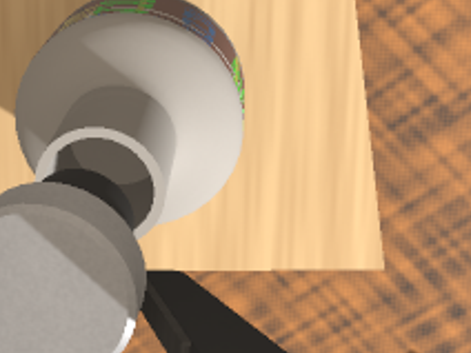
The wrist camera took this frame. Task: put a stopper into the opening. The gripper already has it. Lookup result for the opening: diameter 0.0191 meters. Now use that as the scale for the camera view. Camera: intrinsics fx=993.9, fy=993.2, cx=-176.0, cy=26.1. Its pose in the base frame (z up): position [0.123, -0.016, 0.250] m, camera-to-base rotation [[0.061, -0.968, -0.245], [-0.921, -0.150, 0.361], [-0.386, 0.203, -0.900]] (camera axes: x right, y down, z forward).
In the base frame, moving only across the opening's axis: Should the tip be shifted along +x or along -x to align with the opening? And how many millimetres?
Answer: -x, 1.0 mm
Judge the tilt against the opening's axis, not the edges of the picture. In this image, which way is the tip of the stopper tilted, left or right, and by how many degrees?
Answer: Right, 3 degrees
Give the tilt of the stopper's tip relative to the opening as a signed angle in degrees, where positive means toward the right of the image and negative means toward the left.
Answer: +3°
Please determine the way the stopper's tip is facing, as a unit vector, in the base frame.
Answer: [0.00, -0.05, -1.00]
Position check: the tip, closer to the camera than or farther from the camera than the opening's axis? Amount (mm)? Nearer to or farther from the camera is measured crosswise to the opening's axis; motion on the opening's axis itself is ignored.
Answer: closer, 0.9 mm
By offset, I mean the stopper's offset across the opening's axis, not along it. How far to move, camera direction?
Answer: 0.9 mm away from the camera.
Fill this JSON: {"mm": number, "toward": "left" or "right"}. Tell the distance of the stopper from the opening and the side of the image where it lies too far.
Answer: {"mm": 0.9, "toward": "left"}
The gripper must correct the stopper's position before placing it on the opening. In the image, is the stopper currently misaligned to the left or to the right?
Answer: To the left
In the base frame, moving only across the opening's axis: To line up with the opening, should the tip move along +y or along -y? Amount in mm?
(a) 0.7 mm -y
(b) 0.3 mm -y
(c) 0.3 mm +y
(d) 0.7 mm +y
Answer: a
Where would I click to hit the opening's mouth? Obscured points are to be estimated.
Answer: [98, 188]
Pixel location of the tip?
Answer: [80, 217]
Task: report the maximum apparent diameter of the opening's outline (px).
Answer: 111 px
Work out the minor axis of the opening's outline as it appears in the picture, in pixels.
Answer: 98 px
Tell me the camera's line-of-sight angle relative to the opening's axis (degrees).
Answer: 22°
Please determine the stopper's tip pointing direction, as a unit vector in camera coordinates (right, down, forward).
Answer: [0.43, -0.20, 0.88]
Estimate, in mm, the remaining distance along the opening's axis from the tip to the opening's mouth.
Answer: 17.0 mm
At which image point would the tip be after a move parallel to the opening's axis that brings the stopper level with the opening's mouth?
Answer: [95, 182]
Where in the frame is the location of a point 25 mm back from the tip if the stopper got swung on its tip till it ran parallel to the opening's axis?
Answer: [53, 284]
